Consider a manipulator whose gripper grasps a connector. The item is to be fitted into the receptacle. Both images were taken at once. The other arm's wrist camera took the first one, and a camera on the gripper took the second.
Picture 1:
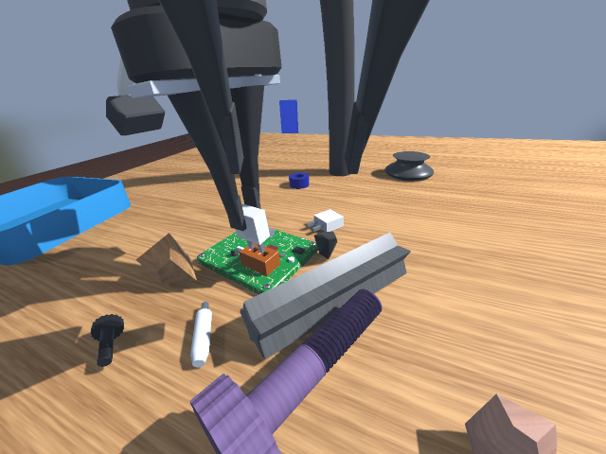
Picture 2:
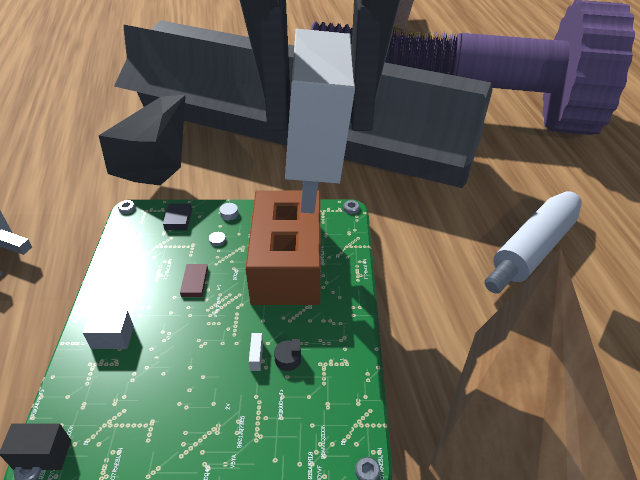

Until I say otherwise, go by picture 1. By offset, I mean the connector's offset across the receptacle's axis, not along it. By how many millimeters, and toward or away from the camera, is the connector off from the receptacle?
7.6 mm toward the camera.
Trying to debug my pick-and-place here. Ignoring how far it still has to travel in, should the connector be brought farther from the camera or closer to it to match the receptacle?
Farther
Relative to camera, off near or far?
Near
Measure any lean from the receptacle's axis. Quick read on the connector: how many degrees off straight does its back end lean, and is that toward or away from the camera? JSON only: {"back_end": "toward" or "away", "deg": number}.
{"back_end": "toward", "deg": 4}
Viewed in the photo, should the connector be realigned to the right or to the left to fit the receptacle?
Right
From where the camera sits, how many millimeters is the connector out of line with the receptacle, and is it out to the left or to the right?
1.4 mm, to the left
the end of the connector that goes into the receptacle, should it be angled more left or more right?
left
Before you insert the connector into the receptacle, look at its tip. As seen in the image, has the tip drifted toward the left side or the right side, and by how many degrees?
The right side, 4 degrees
